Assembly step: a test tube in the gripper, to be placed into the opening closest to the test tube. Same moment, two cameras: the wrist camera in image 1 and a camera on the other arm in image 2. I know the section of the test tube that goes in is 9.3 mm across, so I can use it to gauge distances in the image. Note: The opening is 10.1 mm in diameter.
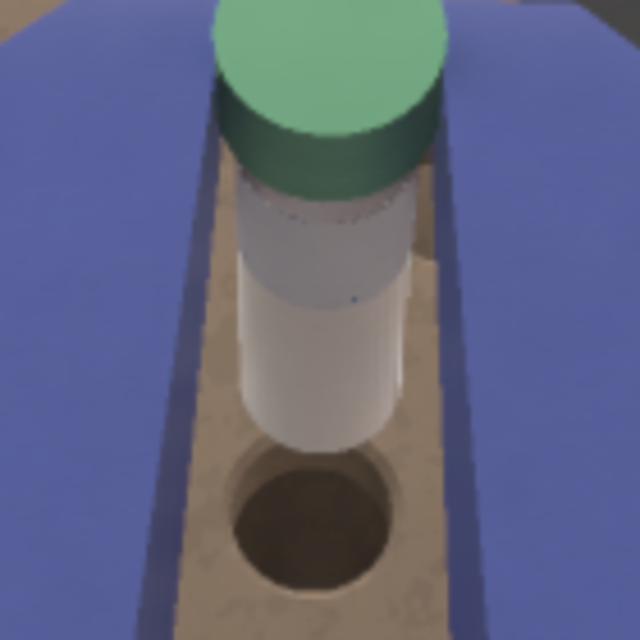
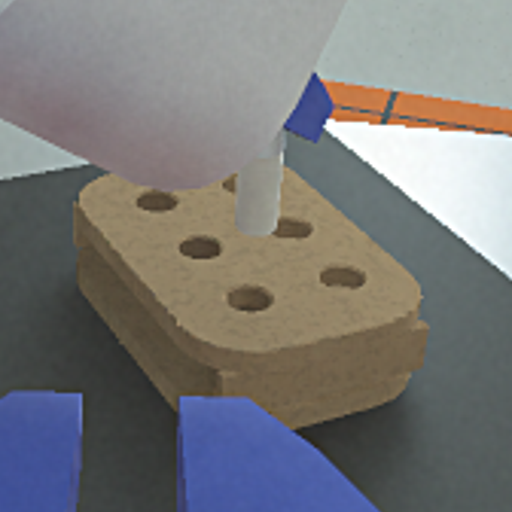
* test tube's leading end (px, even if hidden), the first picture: (320, 383)
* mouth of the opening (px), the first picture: (312, 509)
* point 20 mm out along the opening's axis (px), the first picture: (316, 368)
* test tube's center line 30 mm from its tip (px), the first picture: (327, 122)
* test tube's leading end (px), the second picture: (255, 226)
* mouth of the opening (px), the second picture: (248, 297)
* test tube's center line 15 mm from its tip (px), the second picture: (260, 164)
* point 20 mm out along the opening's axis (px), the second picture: (255, 218)
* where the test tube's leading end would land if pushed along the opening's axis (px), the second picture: (249, 298)
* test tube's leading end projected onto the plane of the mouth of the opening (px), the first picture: (316, 509)

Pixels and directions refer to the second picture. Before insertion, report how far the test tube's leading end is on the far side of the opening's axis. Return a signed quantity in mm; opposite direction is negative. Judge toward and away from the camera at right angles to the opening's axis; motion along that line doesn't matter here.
-0.2
